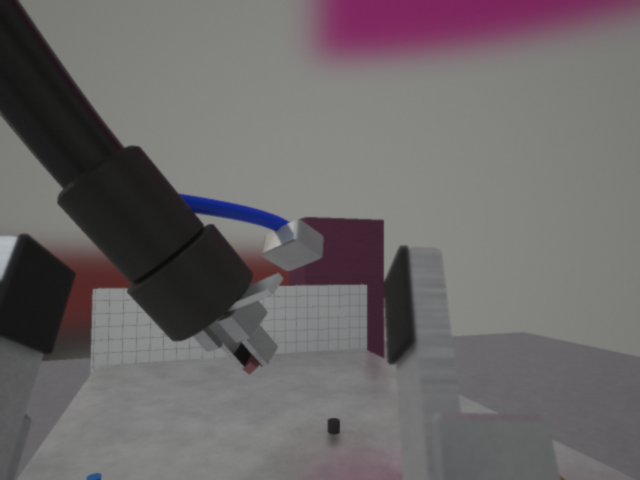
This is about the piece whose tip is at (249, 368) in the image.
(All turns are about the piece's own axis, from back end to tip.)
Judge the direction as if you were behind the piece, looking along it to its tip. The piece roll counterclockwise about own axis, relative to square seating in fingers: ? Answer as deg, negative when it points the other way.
-19

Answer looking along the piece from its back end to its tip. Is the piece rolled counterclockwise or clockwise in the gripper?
clockwise

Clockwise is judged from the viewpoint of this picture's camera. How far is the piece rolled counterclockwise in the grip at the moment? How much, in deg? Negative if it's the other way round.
19
